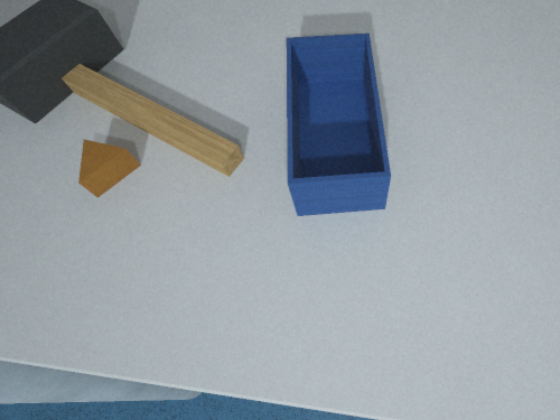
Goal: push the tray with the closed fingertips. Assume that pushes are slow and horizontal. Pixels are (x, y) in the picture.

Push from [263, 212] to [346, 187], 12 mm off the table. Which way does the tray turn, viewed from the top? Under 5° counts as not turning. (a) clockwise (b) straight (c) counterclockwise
c
